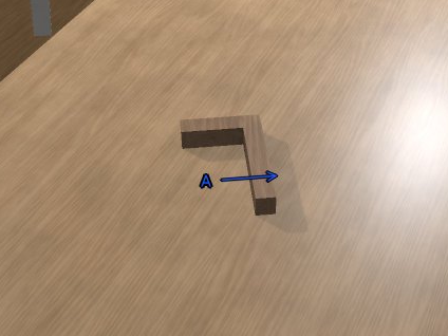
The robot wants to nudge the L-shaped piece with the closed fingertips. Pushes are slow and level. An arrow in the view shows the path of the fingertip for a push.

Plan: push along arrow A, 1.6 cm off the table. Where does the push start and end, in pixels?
From [221, 179] to [275, 175]

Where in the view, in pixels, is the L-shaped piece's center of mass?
[241, 151]

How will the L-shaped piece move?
It slides, and turns counterclockwise by about 25° (seen from above).
